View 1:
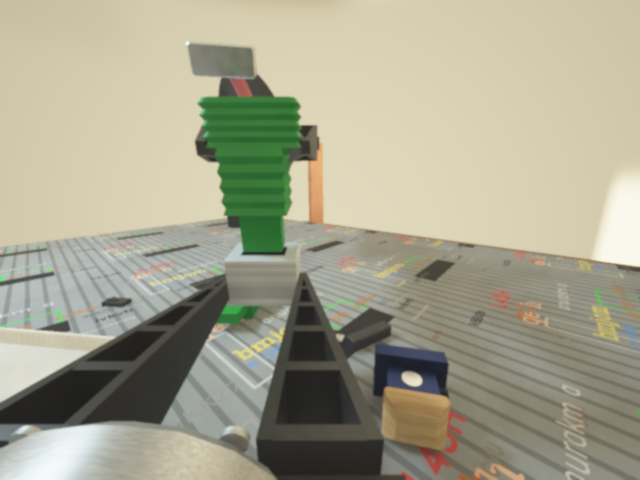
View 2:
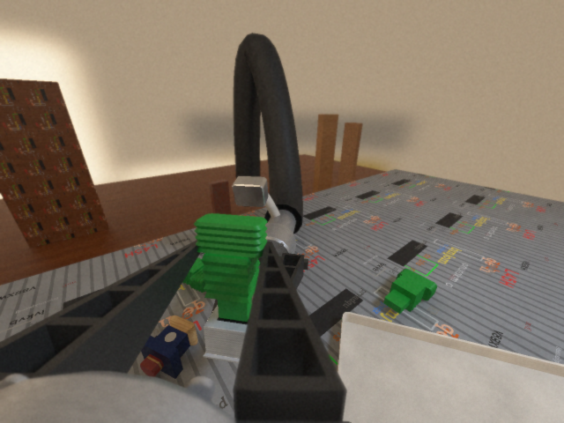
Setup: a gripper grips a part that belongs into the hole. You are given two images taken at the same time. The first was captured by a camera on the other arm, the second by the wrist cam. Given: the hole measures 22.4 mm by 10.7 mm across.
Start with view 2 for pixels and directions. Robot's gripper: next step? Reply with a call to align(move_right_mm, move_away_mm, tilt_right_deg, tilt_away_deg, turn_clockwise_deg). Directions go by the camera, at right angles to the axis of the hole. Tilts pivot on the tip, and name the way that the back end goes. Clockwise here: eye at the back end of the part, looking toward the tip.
align(0.1, 0.0, 0, 0, 0)
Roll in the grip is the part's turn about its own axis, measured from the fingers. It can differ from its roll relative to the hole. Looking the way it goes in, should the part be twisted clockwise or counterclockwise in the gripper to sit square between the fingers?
It should be twisted counterclockwise in the gripper.
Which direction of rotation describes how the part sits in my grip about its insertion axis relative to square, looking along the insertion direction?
Clockwise
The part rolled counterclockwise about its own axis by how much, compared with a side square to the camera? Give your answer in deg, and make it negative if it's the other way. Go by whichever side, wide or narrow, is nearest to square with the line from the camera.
-22.4
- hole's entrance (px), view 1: (264, 250)
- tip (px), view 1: (264, 248)
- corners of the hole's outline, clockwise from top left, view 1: (247, 247), (285, 247), (283, 254), (242, 254)
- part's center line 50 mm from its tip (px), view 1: (256, 155)
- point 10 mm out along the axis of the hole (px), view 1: (263, 234)
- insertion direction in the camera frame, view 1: [0.00, 0.93, 0.37]
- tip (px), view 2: (235, 314)
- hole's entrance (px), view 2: (235, 316)
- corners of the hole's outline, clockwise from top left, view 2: (224, 309), (252, 313), (248, 323), (218, 319)
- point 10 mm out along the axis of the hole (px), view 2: (235, 304)
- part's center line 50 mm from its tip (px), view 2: (232, 253)
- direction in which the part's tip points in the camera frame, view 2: [-0.02, 0.96, 0.28]
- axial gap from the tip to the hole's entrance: 1.3 mm
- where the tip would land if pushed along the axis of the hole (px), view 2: (235, 316)
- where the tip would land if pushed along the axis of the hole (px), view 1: (265, 250)
